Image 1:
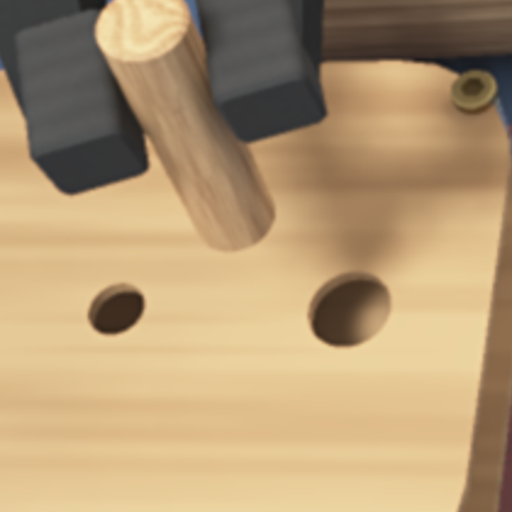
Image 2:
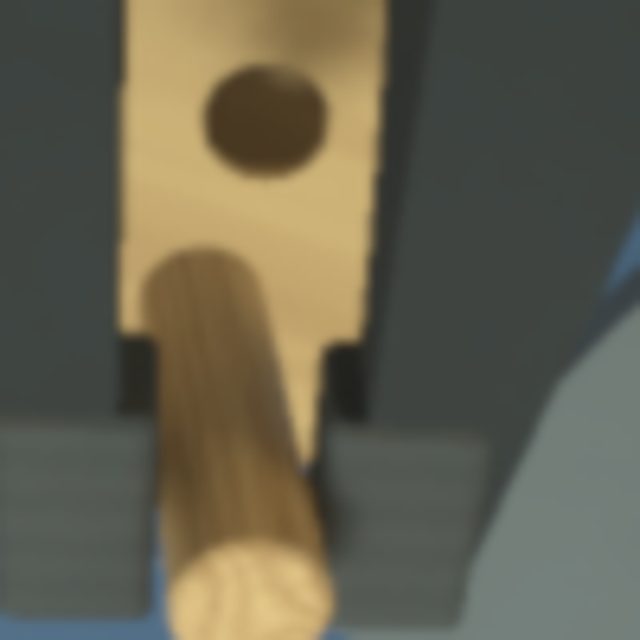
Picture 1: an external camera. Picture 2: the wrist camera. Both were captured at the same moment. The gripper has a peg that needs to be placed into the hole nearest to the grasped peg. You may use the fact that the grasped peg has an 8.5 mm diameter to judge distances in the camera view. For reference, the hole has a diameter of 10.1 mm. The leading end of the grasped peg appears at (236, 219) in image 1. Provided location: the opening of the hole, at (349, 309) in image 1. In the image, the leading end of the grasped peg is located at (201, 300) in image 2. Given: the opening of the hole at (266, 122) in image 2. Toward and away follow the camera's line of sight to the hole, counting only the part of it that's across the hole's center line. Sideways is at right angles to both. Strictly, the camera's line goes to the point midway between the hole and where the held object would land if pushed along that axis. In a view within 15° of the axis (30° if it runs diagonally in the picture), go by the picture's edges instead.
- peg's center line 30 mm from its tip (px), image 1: (151, 43)
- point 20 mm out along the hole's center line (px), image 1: (297, 220)
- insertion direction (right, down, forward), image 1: [0.15, 0.51, 0.85]
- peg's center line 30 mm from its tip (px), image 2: (245, 573)
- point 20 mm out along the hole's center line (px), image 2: (276, 236)
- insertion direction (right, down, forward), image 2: [0.02, -0.65, 0.76]
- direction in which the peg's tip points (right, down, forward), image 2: [-0.06, -0.66, 0.75]
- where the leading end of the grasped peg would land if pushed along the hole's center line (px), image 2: (199, 142)
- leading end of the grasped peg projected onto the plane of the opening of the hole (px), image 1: (310, 335)
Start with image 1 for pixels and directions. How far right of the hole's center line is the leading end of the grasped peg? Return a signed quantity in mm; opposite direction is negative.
-5
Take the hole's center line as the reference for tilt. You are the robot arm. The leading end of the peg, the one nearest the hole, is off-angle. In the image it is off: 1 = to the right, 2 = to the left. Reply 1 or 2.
2
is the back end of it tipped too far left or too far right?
right
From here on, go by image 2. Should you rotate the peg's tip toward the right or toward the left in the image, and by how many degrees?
Toward the right, 4°
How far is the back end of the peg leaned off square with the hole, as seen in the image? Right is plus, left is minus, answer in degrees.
4°
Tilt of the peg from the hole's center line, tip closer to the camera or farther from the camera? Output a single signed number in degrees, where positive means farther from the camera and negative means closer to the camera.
0
